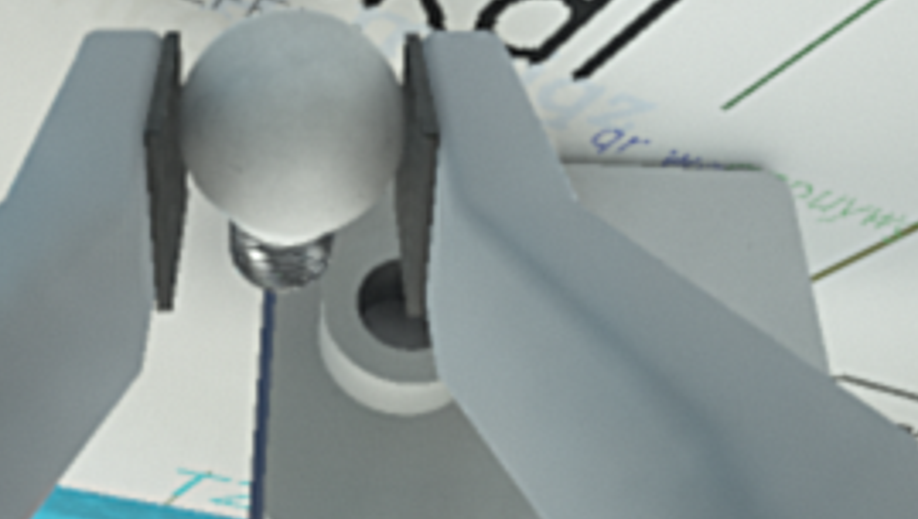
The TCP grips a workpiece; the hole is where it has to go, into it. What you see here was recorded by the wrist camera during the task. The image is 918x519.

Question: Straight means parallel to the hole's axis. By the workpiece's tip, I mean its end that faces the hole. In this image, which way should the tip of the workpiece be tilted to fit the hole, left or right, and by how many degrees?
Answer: Right, 3 degrees
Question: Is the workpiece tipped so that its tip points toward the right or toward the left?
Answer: Its tip points toward the left.
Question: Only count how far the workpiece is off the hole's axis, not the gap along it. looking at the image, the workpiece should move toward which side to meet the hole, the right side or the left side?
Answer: the right side
